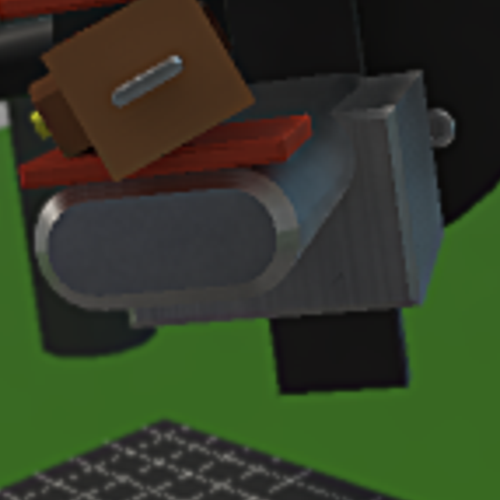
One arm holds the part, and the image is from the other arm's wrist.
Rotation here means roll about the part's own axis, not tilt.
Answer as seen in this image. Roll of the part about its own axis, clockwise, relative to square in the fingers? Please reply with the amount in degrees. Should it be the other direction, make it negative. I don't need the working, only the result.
-22
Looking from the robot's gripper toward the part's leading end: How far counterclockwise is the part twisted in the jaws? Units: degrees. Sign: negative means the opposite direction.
-22
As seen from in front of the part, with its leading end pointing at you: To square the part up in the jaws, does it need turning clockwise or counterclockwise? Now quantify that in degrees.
Clockwise, 22°
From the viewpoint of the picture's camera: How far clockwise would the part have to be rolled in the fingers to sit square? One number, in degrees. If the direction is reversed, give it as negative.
+22
